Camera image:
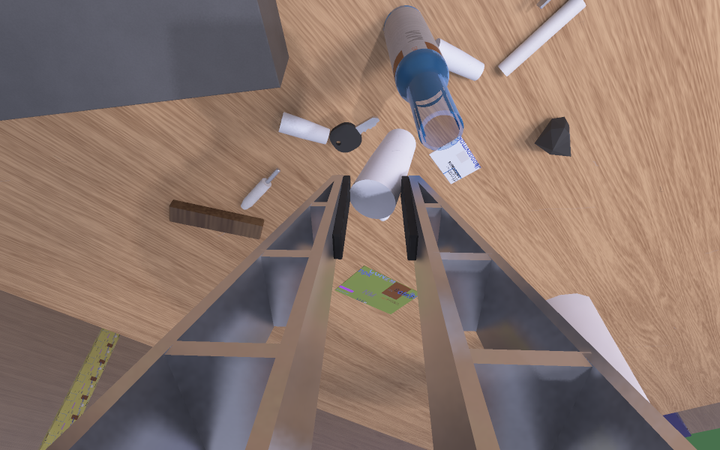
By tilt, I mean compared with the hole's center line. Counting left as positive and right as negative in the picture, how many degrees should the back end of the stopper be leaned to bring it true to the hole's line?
-18°
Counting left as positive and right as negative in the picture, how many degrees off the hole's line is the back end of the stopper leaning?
18°
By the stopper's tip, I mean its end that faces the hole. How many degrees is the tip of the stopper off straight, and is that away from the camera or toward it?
9°, away from the camera
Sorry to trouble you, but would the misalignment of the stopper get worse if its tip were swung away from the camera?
Yes
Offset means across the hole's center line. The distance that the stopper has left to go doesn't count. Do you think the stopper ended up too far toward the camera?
Yes
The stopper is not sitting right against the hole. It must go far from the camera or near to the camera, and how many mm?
Far from the camera, by 6.2 mm.
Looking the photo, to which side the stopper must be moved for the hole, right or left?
Right
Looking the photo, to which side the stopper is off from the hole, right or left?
Left
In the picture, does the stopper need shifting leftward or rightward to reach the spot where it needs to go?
It needs shifting rightward.
